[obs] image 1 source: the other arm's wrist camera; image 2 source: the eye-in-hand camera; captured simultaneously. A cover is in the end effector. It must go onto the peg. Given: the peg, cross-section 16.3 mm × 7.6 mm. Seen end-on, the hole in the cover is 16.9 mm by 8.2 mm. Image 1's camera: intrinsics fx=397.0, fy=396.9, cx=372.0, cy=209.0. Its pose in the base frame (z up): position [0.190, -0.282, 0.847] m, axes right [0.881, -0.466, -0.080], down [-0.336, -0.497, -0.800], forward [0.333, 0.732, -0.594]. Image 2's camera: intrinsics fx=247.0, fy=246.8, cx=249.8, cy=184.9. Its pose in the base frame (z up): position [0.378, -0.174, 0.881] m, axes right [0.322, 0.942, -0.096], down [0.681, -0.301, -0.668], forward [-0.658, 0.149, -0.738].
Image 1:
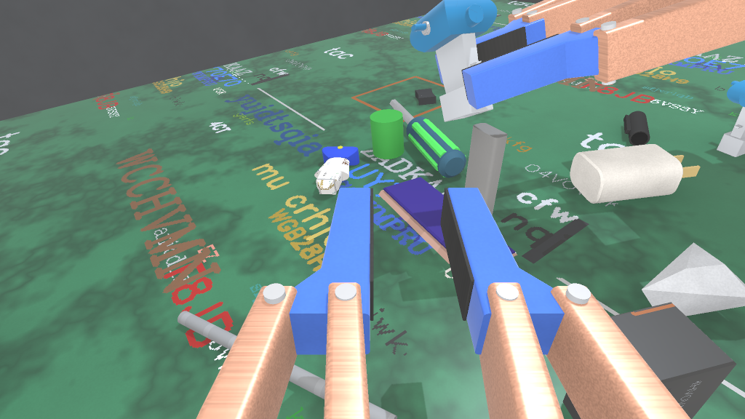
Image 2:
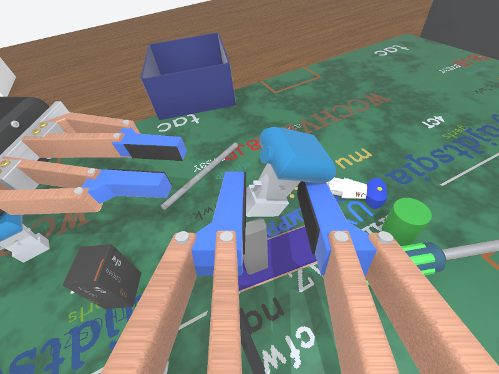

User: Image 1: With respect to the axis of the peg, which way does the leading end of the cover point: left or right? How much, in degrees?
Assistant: Right, 18°
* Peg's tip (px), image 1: (489, 130)
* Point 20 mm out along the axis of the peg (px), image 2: (248, 207)
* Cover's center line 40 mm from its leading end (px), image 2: (298, 153)
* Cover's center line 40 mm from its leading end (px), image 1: (450, 22)
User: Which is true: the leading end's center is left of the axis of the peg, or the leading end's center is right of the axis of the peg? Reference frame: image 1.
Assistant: Left
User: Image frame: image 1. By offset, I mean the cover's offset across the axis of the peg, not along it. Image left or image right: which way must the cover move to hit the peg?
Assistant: Image right
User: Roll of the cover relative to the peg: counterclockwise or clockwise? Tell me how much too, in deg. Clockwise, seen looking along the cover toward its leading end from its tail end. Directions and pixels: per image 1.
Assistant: Clockwise, 1°
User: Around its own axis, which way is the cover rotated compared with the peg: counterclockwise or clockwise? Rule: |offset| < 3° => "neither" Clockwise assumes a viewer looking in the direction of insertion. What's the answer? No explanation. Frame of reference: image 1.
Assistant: neither
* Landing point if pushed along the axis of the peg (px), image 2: (259, 212)
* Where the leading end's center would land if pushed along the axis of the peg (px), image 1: (466, 127)
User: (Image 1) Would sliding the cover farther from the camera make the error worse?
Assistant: Yes
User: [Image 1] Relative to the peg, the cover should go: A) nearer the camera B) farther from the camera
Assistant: A
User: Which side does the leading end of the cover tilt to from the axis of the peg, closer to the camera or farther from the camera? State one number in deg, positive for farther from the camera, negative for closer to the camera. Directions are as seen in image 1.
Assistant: -24
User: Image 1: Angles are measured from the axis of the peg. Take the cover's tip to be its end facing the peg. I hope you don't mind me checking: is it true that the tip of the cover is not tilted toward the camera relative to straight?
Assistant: No
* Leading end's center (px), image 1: (467, 115)
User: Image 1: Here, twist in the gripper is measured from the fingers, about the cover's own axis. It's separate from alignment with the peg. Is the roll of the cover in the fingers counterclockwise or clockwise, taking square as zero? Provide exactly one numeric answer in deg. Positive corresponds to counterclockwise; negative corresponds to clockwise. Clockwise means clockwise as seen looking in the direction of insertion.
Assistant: 19
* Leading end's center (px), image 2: (259, 207)
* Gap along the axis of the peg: 5.3 mm
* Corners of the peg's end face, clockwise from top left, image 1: (471, 125), (484, 122), (509, 134), (496, 138)
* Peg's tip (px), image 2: (251, 227)
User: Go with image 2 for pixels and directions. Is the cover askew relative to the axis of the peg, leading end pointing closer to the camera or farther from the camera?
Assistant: Closer
